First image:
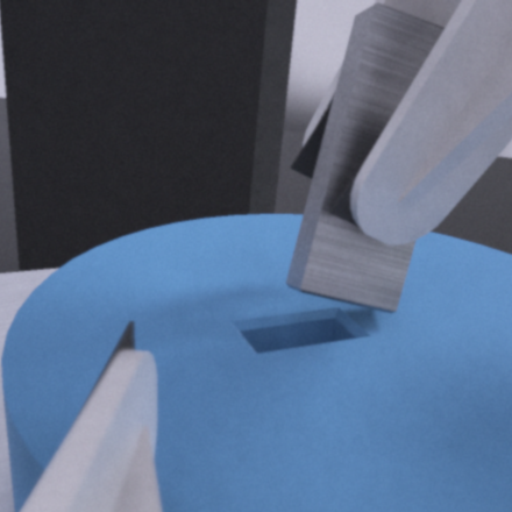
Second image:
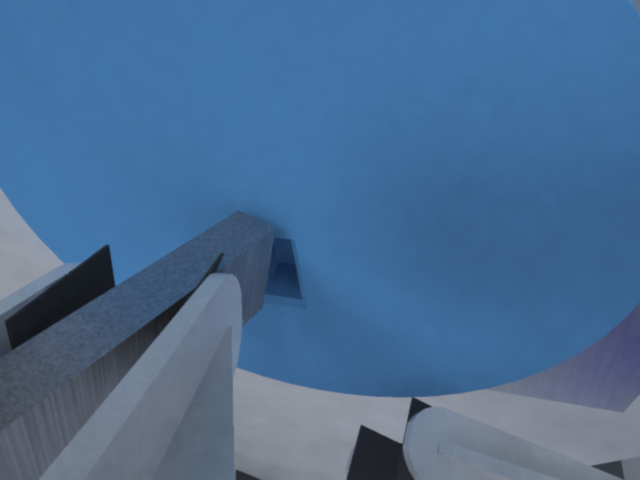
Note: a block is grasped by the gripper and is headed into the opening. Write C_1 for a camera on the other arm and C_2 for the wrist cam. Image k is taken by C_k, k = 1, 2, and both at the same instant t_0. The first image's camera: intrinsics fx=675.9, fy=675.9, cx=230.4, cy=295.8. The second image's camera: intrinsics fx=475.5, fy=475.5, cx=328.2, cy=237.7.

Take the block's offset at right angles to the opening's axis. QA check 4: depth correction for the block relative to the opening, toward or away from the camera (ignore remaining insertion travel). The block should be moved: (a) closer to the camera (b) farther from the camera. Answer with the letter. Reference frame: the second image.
b

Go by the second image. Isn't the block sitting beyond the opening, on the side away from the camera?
No

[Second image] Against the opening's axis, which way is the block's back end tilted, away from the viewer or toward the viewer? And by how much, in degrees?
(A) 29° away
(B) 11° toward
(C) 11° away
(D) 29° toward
B

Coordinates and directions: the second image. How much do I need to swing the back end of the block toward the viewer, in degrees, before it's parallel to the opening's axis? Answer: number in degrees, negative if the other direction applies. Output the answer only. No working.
-11

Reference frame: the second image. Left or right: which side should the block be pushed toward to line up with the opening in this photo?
right

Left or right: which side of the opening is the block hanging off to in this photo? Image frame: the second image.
left

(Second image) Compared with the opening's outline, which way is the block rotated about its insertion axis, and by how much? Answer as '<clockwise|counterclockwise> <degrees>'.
clockwise 10

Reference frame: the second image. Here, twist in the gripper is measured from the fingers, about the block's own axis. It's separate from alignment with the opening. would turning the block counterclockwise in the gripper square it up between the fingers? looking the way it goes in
yes

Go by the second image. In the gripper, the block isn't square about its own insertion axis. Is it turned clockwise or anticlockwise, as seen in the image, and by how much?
clockwise, 11°
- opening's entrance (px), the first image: (299, 328)
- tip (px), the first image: (339, 300)
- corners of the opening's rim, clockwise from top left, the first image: (239, 324), (336, 311), (359, 333), (259, 348)
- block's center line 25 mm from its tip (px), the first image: (373, 175)
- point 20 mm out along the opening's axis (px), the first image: (313, 231)
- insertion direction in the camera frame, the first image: [-0.07, 0.89, 0.45]
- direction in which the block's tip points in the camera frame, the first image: [-0.24, 0.97, 0.09]
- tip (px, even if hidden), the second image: (253, 259)
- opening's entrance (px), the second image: (275, 274)
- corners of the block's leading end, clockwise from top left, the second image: (243, 213), (274, 228), (262, 302), (235, 286)
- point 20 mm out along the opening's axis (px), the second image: (244, 354)
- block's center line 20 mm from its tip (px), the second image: (182, 315)
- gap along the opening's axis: 4.0 mm
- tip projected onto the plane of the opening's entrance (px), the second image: (259, 245)
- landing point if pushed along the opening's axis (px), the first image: (336, 318)

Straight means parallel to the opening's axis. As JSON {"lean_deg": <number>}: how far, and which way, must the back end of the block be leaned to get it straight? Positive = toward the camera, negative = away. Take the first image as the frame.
{"lean_deg": 23}

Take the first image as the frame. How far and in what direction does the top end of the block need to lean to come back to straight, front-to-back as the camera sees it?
23° toward the camera
